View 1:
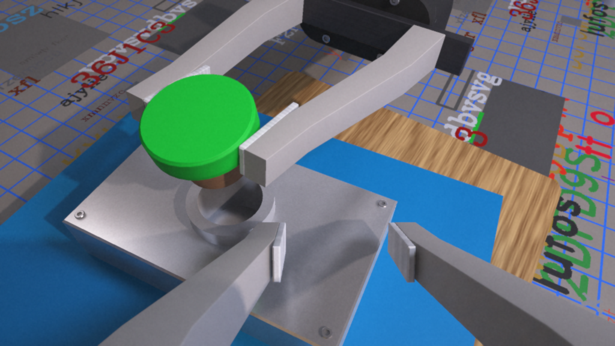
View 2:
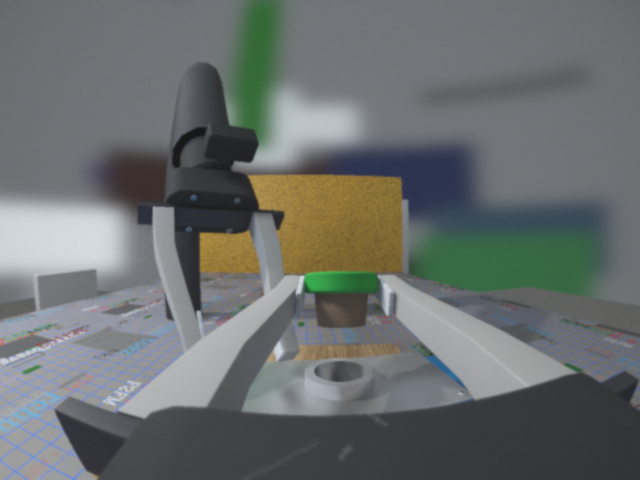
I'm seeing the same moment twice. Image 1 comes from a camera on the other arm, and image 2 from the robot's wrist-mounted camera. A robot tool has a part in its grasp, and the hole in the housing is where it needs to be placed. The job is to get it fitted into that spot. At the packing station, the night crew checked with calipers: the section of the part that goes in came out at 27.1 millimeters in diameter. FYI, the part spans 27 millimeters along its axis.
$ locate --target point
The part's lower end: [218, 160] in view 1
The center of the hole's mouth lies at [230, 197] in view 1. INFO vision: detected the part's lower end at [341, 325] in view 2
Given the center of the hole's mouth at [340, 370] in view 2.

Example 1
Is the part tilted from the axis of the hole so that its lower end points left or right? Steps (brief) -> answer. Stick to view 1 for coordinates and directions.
Lower end at [218, 160]
20 mm back along its center line: [202, 127]
If it were straight, that would be at [208, 121]
The difference has a component of 7.8 px left
At about 3.06 px/mm, that's 7.8 / 3.06 = 2.5 mm
Its upper end leans asin(2.5 / 20) = 7° that way, so its lower end points right
=> Right

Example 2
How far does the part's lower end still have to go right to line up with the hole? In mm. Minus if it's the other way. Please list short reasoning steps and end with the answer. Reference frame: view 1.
Lower end at [218, 160], hole at [230, 197]
Gap along the axis ≈ 25.0 mm
Pushed straight in, it lands at [227, 199]
Its miss has a component of 3.7 px left
Scale that way ≈ 2.42 px/mm
Offset = 3.7 / 2.42 = 1.5 mm
=> +1.5

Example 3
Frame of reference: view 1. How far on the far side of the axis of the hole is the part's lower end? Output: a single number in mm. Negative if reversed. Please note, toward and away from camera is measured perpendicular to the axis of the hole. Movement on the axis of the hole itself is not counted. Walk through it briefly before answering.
View 1: lower end at [218, 160], hole at [230, 197]
View 2: lower end at [341, 325], hole at [340, 370]
Let g be the gap along the axis, d the offset away from view 1's camera, and s the offset to the right in view 1
s ≈ -1.5 mm
In view 1 it looks 14.6 mm out along the axis: 0.61 g + 0.79 d + 0.01 s = 14.6
In view 2 it looks 23.4 mm out along the axis: 0.91 g - 0.25 d - 0.33 s = 23.4
Solving: g = 25.0 mm, d = -0.8 mm
=> -0.8

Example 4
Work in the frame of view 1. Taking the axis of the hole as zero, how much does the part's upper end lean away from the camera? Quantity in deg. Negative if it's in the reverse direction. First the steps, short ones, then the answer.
If it were straight, the part would be seen about 43° from end-on
It's seen about 37° from end-on
Its upper end leans 43 - 37 = 6° toward the camera, so its lower end points away from the camera
=> -6

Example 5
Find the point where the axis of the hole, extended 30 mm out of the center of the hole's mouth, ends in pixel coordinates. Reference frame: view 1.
[219, 149]

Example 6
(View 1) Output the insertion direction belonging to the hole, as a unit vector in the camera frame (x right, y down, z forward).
[-0.02, 0.64, 0.77]

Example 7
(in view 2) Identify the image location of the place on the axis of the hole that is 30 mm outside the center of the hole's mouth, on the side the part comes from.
[340, 316]

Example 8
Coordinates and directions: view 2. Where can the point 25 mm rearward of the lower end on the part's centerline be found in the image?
[341, 277]

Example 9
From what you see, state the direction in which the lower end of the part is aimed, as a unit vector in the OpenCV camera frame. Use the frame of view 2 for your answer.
[0.00, 0.98, -0.19]

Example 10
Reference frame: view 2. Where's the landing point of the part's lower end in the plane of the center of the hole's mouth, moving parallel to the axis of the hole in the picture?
[340, 369]
